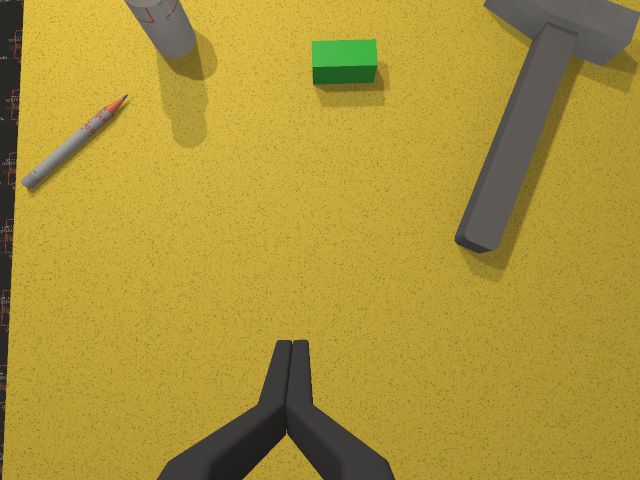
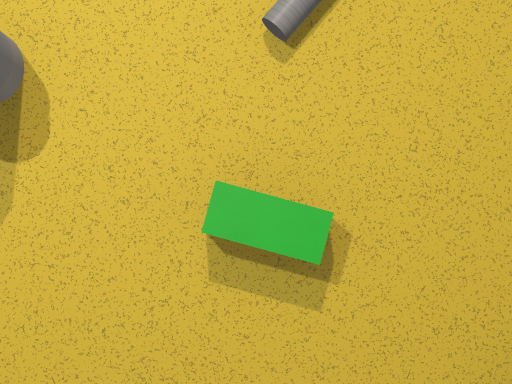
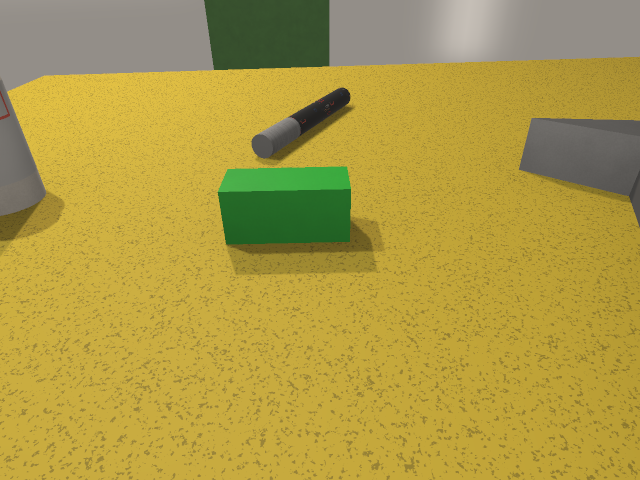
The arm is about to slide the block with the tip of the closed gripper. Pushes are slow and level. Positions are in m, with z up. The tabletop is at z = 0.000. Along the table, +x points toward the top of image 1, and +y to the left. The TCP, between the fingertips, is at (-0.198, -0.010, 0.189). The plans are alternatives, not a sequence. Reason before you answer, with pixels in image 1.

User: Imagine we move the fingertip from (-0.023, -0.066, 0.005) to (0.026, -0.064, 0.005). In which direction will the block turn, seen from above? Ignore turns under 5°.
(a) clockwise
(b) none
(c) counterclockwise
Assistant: Center of mass: (343, 62)
Path: (373, 120) to (371, 70)
Looking along the push, its line passes 0.025 m right of the center of mass.
Pushing on the right turns it counterclockwise.
Answer: c

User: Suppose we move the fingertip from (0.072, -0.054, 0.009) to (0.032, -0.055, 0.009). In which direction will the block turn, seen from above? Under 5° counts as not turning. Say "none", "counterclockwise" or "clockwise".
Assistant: Center of mass: (343, 62)
Path: (359, 22) to (360, 61)
Looking along the push, its line passes 0.016 m left of the center of mass.
Pushing on the left turns it clockwise.
Answer: clockwise

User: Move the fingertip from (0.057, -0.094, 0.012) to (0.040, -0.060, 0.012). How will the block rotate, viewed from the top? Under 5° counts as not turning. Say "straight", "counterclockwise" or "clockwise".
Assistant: Center of mass: (343, 62)
Path: (403, 34) to (366, 52)
The line of the push goes through the center of mass.
That leaves almost no lever to turn it.
Answer: straight

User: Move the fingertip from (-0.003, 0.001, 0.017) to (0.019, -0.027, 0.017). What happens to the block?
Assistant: Center of mass: (343, 62)
Path: (298, 93) to (329, 70)
The line of the push goes through the center of mass.
The fingertip meets that side 53° from head-on, so it slides along it, and the force ends up left of the center of mass.
That turns it clockwise.
Answer: It slides, and turns clockwise by about 10° (seen from above).

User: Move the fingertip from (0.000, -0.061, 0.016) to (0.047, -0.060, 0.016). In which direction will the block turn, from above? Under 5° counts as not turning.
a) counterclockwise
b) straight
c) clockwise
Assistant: Center of mass: (343, 62)
Path: (369, 91) to (367, 42)
Looking along the push, its line passes 0.021 m right of the center of mass.
Pushing on the right turns it counterclockwise.
Answer: a

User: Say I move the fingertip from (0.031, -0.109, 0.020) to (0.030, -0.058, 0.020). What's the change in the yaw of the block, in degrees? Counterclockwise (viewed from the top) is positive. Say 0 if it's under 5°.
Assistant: Center of mass: (343, 62)
Path: (423, 55) to (365, 56)
Looking along the push, its line passes 0.001 m right of the center of mass.
That leaves almost no lever to turn it.
Answer: 0
